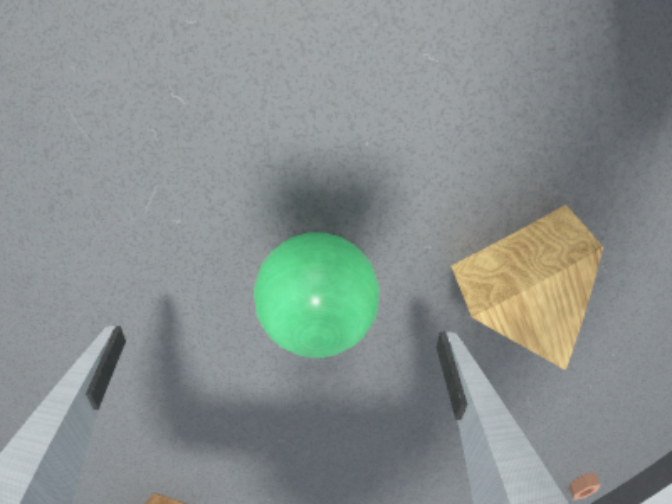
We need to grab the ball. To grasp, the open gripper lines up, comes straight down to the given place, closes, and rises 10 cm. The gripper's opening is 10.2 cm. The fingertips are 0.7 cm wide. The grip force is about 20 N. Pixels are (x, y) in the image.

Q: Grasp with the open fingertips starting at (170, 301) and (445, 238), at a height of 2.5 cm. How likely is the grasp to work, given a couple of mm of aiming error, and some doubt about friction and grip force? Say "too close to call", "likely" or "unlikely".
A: too close to call
